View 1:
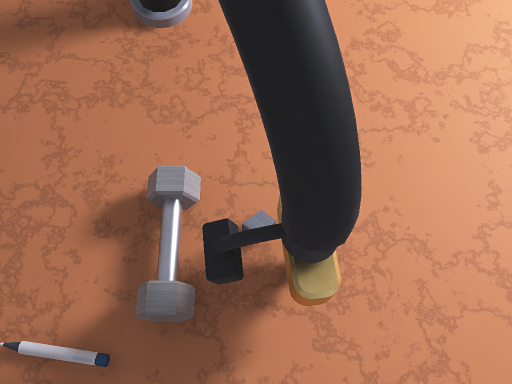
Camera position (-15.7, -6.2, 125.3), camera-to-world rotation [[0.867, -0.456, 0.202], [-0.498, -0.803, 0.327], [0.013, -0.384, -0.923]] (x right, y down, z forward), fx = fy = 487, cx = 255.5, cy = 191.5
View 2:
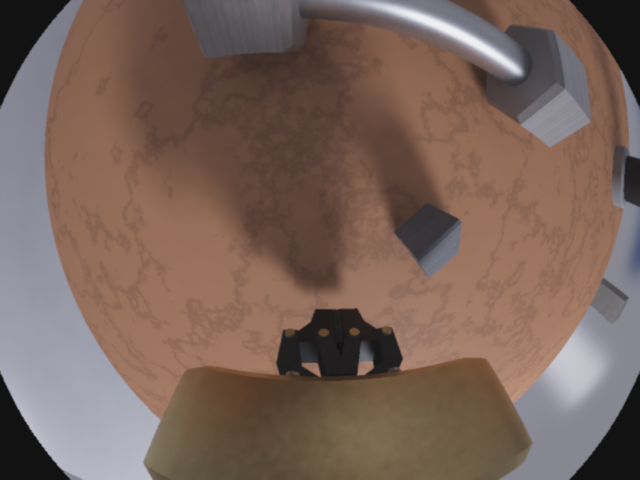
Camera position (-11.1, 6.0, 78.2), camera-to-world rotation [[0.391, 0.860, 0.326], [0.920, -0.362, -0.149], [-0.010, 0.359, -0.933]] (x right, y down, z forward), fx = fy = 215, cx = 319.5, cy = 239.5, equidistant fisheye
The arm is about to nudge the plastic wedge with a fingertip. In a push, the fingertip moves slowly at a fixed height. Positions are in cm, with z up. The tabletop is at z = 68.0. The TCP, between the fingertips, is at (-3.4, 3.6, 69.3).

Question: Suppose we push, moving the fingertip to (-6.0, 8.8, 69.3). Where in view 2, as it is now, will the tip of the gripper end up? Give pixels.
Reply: (416, 245)

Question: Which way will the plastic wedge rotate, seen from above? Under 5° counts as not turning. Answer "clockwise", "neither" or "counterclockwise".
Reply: clockwise
